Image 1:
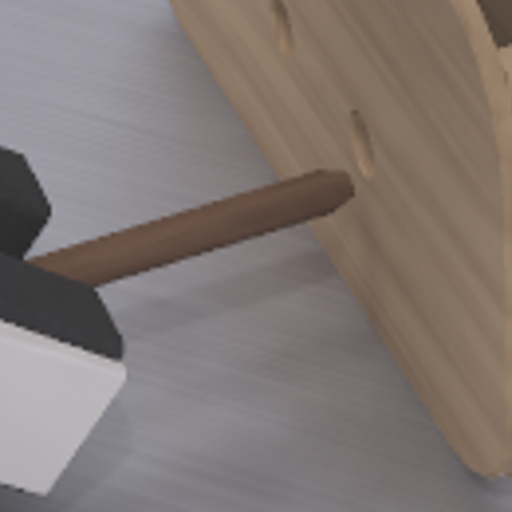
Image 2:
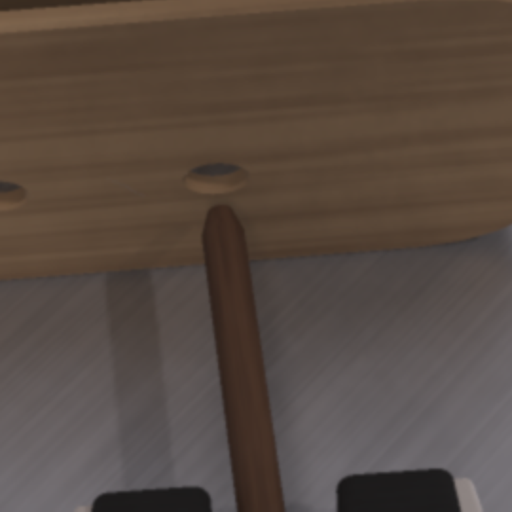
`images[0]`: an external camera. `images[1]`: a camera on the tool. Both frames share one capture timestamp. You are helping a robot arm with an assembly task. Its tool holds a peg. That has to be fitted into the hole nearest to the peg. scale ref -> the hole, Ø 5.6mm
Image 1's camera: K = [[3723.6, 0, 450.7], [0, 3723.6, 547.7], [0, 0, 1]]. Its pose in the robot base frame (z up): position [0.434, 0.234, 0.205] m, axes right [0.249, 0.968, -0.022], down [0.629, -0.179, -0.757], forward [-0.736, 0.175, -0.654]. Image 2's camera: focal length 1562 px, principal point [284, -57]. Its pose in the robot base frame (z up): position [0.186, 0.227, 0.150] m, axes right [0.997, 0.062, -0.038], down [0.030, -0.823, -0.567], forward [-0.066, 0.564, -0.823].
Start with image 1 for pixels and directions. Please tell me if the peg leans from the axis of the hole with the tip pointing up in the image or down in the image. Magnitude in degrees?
3° up

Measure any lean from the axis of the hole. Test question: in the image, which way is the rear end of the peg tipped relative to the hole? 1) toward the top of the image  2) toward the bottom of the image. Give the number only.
2

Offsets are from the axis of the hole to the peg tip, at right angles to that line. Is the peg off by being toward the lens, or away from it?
Away from the lens, 2.3 mm.

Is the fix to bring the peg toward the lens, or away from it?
Toward the lens, 2.3 mm.

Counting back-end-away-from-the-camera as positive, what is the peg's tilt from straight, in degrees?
-3 degrees

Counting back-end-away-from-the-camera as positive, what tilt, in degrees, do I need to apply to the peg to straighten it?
3 degrees

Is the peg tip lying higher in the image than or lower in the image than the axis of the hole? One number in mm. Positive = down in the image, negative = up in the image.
3.1

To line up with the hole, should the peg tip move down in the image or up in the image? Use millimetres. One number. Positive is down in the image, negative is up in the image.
-3.1
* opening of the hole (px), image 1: [361, 144]
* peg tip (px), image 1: [349, 184]
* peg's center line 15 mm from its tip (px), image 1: [191, 233]
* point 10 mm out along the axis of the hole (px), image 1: [253, 171]
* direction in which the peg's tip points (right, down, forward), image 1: [0.89, -0.31, 0.32]
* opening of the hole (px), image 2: [216, 178]
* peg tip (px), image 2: [219, 210]
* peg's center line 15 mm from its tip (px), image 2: [241, 365]
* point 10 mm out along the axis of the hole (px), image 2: [221, 281]
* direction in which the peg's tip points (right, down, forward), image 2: [-0.15, -0.82, 0.56]
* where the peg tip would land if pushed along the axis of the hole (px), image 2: [219, 197]
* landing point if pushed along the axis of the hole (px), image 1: [363, 180]
